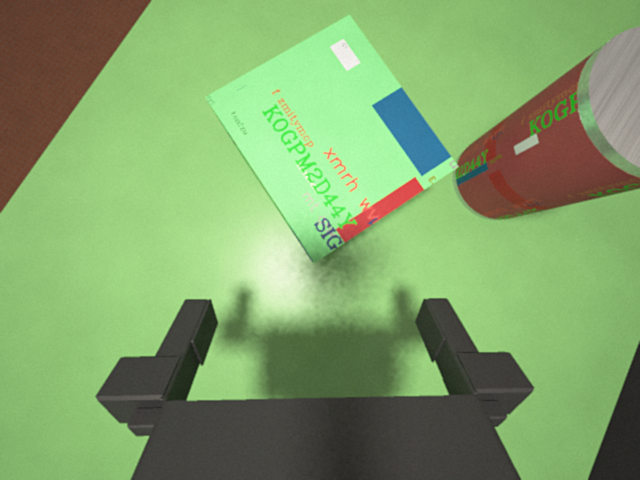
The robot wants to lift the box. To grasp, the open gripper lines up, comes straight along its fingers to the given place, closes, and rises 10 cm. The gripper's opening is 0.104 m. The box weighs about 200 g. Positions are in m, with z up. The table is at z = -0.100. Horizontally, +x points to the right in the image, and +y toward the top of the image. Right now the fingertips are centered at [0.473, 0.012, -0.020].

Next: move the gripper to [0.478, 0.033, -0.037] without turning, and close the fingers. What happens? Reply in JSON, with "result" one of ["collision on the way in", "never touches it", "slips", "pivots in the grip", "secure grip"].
{"result": "never touches it"}

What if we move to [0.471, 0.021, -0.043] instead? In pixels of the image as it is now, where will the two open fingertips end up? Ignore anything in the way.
[226, 288] and [399, 288]

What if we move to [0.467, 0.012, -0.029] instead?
[209, 308] and [401, 307]

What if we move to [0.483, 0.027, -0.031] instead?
[242, 279] and [427, 280]

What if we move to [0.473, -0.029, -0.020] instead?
[211, 396] and [421, 392]
